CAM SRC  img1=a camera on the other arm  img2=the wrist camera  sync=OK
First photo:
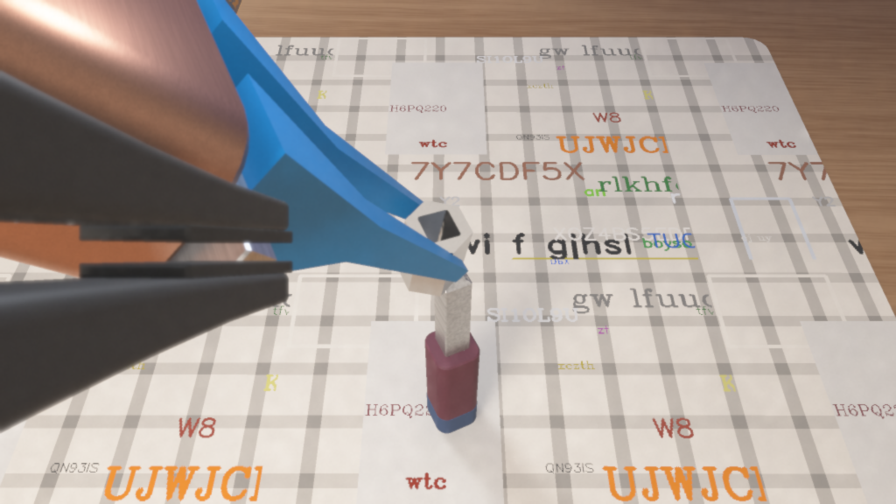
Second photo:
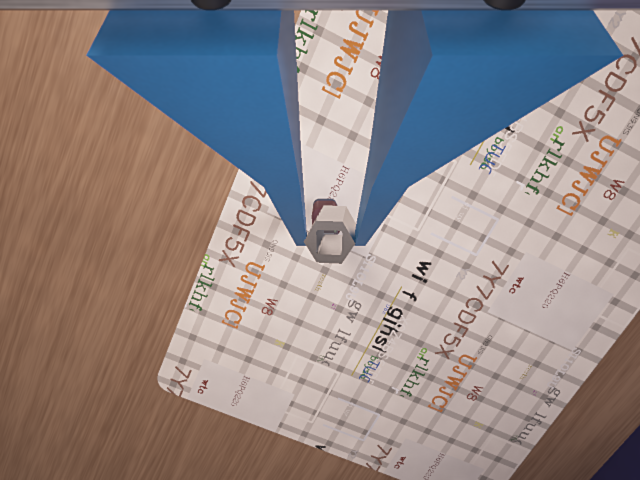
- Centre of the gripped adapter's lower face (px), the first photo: [427, 271]
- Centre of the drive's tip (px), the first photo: [452, 273]
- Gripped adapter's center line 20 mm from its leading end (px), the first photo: [437, 233]
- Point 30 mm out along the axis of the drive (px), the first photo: [453, 208]
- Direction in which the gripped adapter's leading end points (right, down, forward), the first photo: [-0.16, 0.57, 0.80]
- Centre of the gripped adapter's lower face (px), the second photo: [334, 224]
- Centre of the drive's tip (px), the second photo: [327, 239]
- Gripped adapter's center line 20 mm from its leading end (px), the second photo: [330, 239]
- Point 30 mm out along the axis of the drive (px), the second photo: [329, 258]
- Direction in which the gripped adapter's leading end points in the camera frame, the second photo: [0.14, -0.35, 0.93]
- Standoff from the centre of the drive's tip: 1.8 mm
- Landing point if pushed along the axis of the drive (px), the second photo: [334, 223]
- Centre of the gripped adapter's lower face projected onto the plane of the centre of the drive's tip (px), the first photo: [427, 274]

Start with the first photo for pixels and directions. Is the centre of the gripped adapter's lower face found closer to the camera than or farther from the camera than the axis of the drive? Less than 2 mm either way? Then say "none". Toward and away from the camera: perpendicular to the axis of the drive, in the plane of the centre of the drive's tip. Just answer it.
none

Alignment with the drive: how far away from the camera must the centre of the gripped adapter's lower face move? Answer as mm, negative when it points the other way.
0.2

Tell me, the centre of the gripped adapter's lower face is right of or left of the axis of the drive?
Left

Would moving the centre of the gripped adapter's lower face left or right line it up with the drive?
Right

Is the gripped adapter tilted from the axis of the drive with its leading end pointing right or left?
Left

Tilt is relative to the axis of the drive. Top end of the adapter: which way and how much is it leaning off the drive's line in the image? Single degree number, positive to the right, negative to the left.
9°

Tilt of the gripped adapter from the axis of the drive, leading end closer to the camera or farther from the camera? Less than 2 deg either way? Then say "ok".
Farther

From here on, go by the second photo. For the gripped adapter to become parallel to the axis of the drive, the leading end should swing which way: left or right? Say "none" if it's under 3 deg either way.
Left
